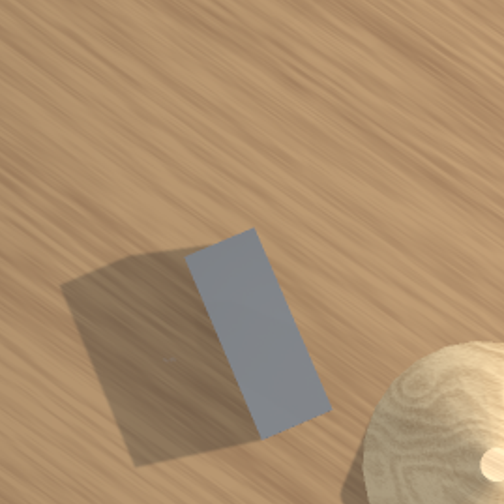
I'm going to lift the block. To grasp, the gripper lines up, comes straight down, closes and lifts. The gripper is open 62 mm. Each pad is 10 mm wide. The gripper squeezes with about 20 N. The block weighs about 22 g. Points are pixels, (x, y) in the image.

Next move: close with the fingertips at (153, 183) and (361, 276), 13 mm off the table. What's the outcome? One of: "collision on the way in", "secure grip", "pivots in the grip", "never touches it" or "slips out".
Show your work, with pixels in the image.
Way in: clear.
The fingers overlap it by 10 mm from their tips.
They meet a corner or a slope.
That's too steep for friction to hold.
Answer: slips out
